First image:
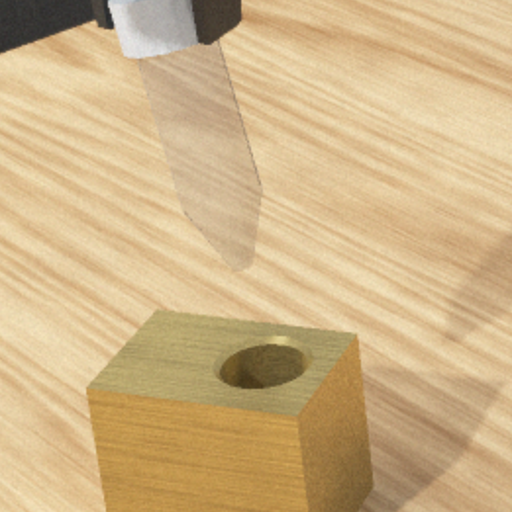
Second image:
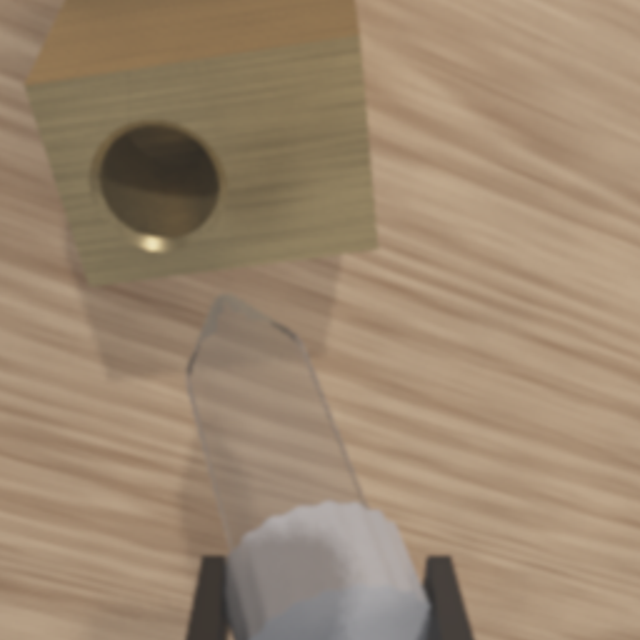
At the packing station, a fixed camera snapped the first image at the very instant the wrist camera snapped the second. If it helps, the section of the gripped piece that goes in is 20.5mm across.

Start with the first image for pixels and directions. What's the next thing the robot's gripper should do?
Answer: Tilt the gripped piece's back end 9° to the right and 11° nearer to the camera, pivoting on its tip. Move the gripped piece 2 mm to the right and 18 mm nearer to the camera. Then push it straight in.
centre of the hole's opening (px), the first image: (263, 361)
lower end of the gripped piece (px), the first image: (242, 267)
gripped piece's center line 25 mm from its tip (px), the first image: (215, 175)
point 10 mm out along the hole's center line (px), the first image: (258, 327)
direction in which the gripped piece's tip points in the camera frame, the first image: [0.24, 0.94, 0.25]
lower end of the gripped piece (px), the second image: (225, 305)
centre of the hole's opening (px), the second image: (158, 188)
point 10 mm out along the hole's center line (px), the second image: (153, 215)
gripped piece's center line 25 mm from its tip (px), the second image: (255, 397)
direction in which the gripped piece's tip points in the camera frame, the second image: [-0.23, -0.73, 0.64]
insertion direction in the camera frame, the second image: [0.00, -0.71, 0.70]
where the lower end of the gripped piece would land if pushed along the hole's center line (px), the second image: (229, 254)
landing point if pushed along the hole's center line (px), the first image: (250, 327)
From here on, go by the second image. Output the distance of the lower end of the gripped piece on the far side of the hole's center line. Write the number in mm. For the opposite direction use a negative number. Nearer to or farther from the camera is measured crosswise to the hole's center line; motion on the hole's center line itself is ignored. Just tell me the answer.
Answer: 11
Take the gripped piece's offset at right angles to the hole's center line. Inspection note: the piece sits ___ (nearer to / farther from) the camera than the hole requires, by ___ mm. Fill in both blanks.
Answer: Farther from, 11 mm
